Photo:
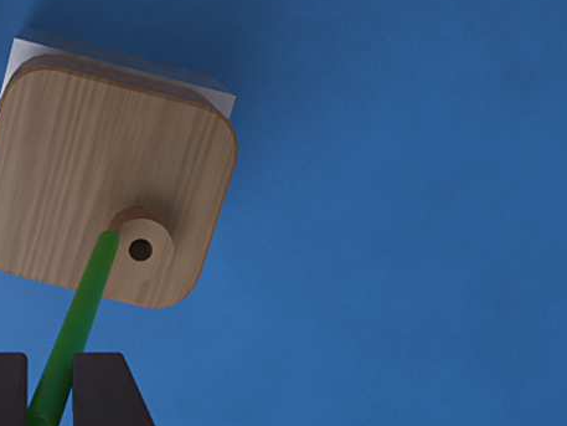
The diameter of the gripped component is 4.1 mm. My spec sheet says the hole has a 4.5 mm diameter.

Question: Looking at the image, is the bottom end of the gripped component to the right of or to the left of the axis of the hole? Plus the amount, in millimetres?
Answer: Left, 5.5 mm
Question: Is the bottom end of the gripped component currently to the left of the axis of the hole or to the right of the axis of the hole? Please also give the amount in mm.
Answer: Left, 5.5 mm
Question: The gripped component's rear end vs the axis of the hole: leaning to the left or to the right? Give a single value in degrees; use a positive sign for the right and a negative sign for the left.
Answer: -9
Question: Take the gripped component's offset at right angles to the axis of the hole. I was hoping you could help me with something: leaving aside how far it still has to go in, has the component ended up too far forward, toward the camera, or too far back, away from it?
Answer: forward
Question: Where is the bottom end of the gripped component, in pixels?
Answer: [108, 240]
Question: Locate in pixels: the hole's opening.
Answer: [140, 250]
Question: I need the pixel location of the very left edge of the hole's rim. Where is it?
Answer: [128, 252]
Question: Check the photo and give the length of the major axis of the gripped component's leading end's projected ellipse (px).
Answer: 22 px
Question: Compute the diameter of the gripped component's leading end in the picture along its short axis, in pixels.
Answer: 21 px
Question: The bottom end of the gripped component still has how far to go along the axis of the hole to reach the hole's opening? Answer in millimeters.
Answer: 2.4 mm
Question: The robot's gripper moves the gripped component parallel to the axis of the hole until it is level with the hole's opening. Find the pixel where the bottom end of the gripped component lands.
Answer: [108, 236]
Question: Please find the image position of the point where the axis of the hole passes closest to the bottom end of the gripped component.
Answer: [141, 254]
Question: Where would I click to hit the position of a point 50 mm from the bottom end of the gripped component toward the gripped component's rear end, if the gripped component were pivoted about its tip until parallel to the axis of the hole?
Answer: [125, 361]
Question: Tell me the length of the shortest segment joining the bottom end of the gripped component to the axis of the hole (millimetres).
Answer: 6.6 mm
